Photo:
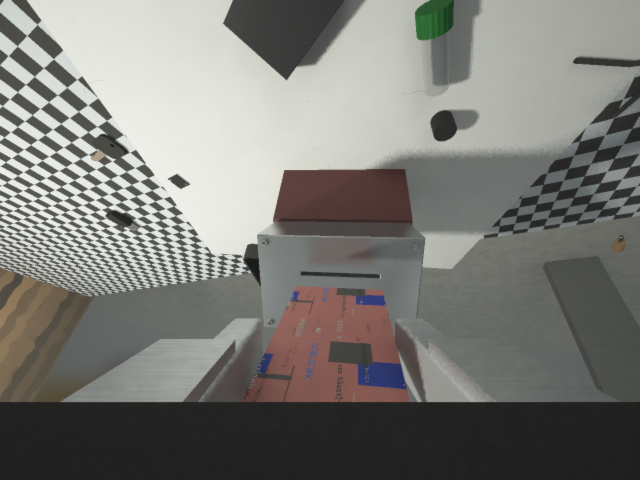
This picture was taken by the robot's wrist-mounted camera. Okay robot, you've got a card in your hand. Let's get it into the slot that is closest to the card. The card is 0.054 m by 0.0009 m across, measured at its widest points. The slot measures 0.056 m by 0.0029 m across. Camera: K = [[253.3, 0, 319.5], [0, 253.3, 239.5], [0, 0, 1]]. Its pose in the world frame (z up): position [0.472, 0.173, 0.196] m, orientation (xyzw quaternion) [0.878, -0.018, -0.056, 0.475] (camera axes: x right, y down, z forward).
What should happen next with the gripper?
It's lined up and straight, so slide it straight in.
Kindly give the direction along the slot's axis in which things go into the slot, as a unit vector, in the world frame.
[0.00, -0.66, -0.75]
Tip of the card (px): (338, 288)
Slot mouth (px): (339, 275)
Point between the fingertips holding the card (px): (328, 341)
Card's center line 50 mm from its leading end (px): (332, 339)
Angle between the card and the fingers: 17°
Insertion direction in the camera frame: [0.12, -0.27, 0.96]
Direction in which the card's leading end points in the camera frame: [0.12, -0.27, 0.96]
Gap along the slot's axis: 21.0 mm
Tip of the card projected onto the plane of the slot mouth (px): (339, 275)
